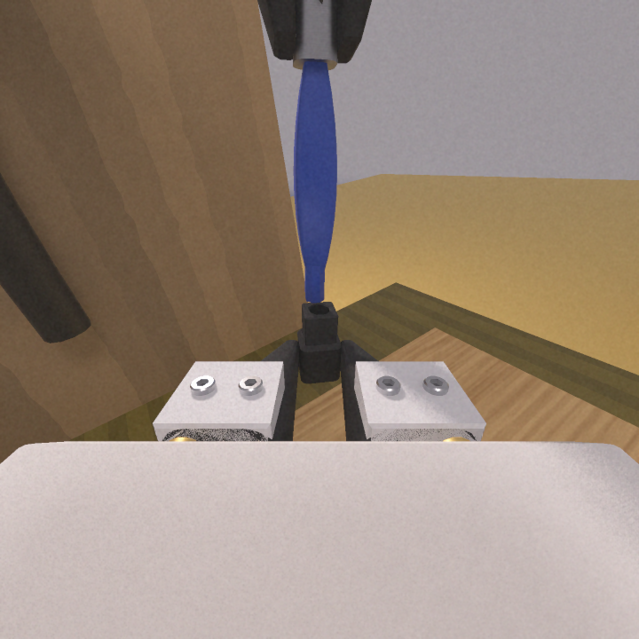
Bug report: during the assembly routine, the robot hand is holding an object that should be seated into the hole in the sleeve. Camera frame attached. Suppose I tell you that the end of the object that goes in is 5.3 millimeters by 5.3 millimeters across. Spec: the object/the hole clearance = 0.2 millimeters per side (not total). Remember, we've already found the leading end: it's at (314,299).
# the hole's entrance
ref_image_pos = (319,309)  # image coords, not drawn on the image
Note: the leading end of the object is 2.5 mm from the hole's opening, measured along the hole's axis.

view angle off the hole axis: 61 degrees
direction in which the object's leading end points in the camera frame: [-0.01, 0.88, 0.47]
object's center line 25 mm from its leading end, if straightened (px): (315,208)
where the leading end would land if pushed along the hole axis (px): (314,306)
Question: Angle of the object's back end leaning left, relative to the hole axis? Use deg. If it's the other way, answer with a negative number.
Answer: 0
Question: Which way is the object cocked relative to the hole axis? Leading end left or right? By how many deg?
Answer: 0 degrees
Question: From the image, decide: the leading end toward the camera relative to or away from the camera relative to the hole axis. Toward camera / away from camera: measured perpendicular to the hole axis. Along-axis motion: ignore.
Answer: away
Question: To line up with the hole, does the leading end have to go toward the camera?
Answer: yes
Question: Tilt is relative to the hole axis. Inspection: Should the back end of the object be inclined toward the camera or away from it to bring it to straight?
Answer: The back end should be inclined 3° toward the camera.
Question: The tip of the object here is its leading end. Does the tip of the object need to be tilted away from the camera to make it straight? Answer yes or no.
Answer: yes
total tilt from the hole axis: 3 degrees
